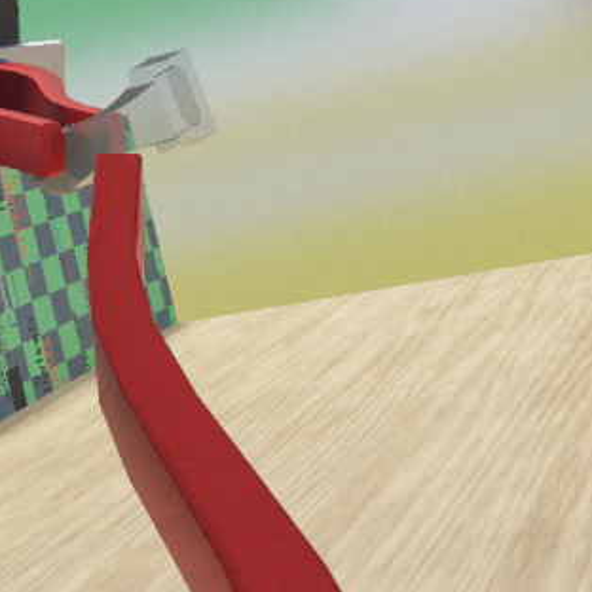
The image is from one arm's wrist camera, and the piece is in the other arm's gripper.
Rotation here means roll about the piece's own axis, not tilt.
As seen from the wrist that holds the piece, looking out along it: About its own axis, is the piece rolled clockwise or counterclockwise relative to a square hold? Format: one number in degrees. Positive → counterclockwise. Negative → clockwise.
-6
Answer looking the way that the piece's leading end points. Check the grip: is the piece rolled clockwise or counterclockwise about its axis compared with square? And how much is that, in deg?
Clockwise, 6 degrees
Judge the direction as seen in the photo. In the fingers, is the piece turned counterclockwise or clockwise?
Counterclockwise
